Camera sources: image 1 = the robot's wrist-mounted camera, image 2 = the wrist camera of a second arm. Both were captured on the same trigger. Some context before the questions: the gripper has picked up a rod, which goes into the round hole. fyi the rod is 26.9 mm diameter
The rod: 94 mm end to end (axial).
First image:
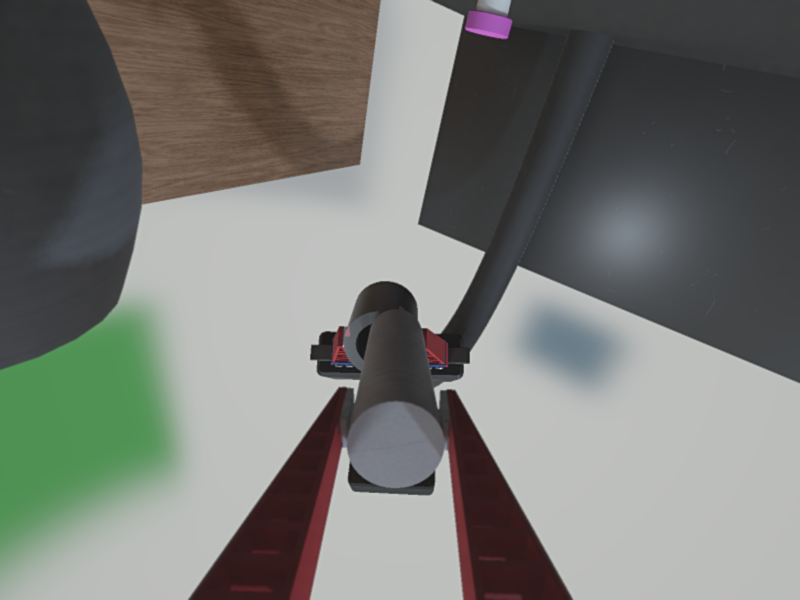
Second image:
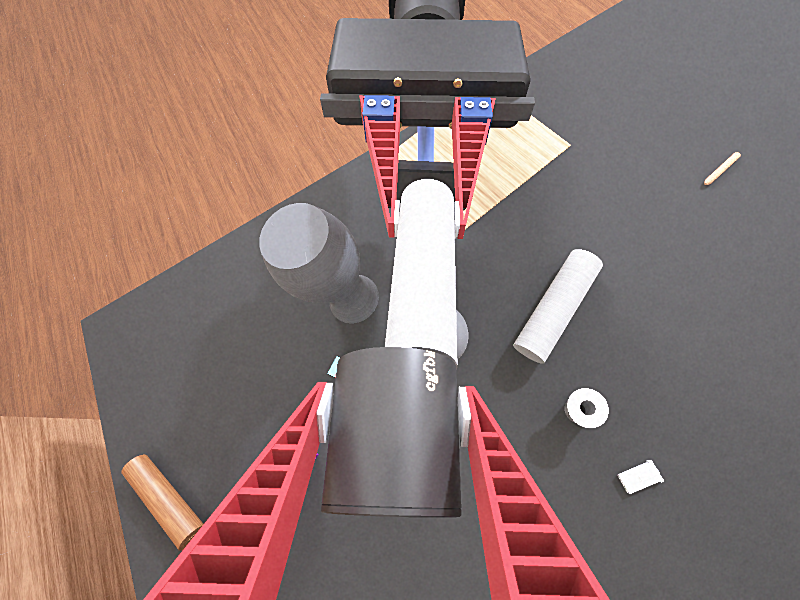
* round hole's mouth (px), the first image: (381, 345)
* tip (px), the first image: (396, 334)
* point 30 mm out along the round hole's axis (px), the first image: (376, 379)
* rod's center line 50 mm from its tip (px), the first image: (396, 376)
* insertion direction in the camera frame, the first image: [0.02, -0.41, 0.91]
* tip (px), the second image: (419, 366)
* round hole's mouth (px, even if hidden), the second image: (396, 367)
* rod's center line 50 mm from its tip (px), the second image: (424, 264)
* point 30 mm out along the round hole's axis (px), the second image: (399, 289)
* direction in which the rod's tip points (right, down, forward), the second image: [-0.07, 0.79, -0.61]
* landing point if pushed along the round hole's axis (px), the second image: (419, 375)
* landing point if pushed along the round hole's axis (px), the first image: (396, 331)
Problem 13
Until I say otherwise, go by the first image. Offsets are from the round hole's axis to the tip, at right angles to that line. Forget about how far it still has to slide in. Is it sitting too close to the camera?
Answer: Yes
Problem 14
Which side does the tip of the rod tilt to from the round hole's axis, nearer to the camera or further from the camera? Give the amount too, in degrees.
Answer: further, 11°
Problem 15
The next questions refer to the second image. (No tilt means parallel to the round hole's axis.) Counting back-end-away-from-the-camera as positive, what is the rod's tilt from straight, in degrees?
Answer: 10 degrees
